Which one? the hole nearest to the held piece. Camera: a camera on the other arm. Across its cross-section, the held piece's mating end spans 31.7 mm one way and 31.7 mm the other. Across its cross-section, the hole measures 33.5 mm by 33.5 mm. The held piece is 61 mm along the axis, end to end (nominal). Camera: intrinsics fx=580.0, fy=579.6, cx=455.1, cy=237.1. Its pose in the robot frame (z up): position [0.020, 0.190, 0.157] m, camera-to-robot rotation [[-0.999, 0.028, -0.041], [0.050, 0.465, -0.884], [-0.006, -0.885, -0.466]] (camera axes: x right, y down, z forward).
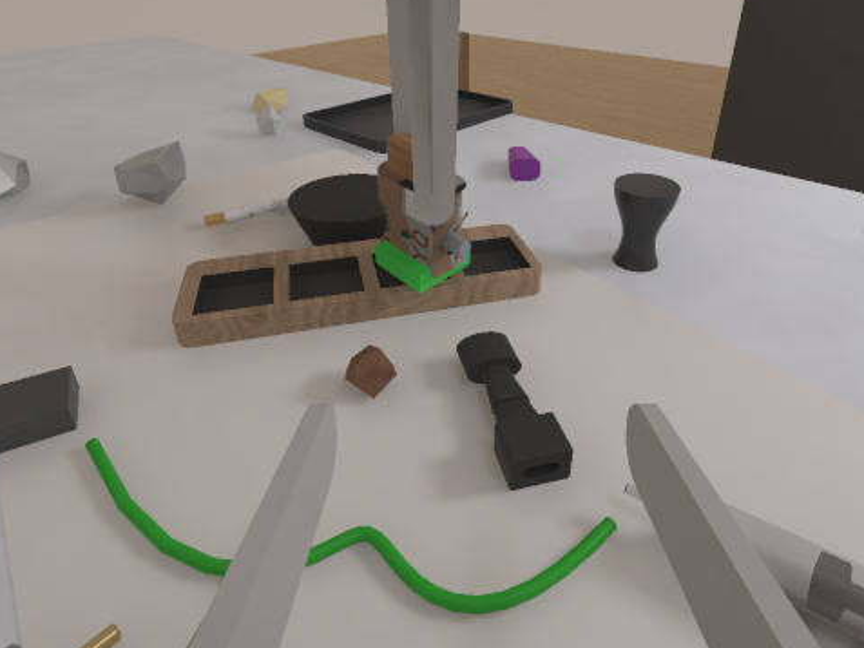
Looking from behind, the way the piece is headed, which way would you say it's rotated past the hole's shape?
Counterclockwise.
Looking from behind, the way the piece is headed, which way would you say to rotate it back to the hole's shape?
Clockwise.
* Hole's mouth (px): (409, 265)
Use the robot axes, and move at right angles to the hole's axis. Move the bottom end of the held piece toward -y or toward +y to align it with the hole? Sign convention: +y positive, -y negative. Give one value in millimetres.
-5.0
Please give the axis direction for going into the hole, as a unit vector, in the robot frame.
[0.00, 0.00, -1.00]
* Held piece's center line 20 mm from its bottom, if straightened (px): (421, 228)
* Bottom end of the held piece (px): (422, 265)
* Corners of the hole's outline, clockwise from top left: (371, 254), (435, 245), (451, 278), (380, 288)
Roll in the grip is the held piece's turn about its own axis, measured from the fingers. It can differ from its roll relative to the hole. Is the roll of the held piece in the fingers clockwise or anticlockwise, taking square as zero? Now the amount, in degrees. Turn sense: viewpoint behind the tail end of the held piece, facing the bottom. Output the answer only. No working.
Anticlockwise, 30°
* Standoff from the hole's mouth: 3.0 mm
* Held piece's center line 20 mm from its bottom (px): (422, 230)
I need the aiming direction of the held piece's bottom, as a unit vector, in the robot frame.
[0.01, -0.10, -0.99]
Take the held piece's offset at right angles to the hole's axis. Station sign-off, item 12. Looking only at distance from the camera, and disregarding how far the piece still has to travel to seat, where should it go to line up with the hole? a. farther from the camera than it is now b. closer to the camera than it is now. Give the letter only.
a
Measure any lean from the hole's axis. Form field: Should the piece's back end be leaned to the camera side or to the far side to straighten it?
The back end should be leaned 6° to the far side.
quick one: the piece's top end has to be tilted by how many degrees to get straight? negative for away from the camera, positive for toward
-6°
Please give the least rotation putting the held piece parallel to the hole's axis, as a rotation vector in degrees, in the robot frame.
[6, 1, 0]
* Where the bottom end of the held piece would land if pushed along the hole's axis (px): (423, 270)
